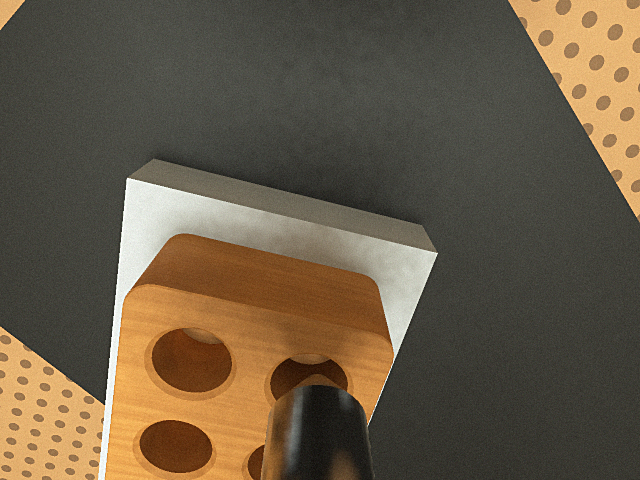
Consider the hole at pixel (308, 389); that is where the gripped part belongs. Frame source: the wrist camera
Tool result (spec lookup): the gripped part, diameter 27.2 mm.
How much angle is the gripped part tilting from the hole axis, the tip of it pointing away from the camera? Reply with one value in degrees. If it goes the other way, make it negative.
0

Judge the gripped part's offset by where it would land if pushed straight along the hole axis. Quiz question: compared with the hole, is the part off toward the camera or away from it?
Toward it
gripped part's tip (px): [316, 383]
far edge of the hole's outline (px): [308, 419]
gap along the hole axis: 17 mm
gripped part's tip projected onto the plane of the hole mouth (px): [317, 349]
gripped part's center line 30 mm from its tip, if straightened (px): [316, 466]
